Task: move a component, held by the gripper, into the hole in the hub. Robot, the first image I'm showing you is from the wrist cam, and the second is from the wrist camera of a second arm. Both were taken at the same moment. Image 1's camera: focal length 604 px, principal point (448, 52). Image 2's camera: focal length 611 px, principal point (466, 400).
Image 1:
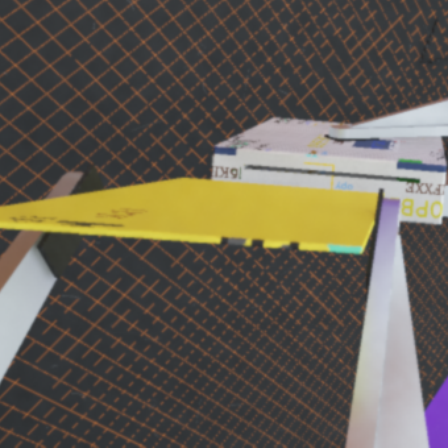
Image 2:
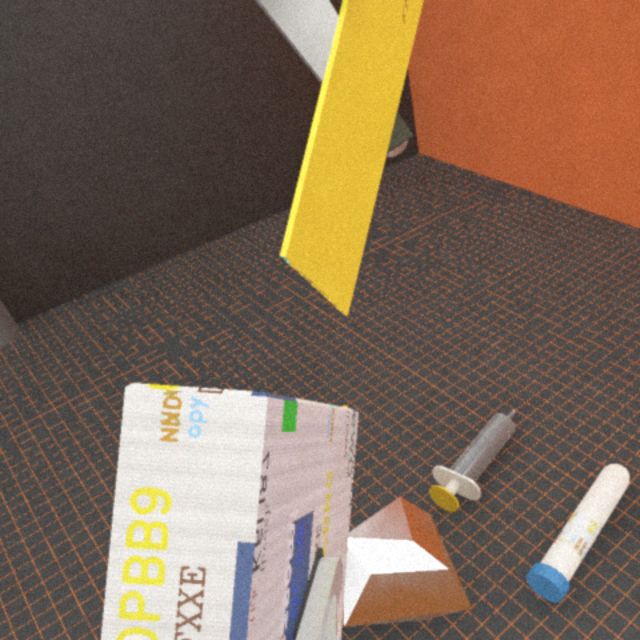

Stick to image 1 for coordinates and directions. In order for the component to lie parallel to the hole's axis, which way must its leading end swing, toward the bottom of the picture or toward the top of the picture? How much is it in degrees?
9° up
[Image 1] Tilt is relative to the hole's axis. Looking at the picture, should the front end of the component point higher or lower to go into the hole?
higher
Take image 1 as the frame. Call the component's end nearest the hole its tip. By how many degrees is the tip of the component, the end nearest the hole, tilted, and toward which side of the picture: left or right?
2° to the left
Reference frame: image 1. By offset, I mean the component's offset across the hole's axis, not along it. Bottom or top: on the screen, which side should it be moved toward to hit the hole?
bottom
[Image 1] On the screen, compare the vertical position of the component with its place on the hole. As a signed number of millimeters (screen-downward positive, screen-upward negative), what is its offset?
-1 mm
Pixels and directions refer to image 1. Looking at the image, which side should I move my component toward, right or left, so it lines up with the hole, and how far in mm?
Right, 9 mm
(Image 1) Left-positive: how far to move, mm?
-9 mm
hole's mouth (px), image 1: (332, 173)
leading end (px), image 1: (285, 187)
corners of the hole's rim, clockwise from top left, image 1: (246, 164), (417, 178), (417, 182), (246, 169)
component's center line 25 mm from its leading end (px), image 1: (263, 195)
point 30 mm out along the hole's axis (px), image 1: (315, 198)
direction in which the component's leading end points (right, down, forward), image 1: [-0.07, 0.15, 0.99]
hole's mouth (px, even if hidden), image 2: (297, 401)
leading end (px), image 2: (321, 292)
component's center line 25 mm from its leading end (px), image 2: (349, 175)
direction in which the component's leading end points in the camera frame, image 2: [-0.23, 0.97, -0.04]
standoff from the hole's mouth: 23 mm
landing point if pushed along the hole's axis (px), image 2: (311, 403)
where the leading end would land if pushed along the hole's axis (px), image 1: (302, 169)
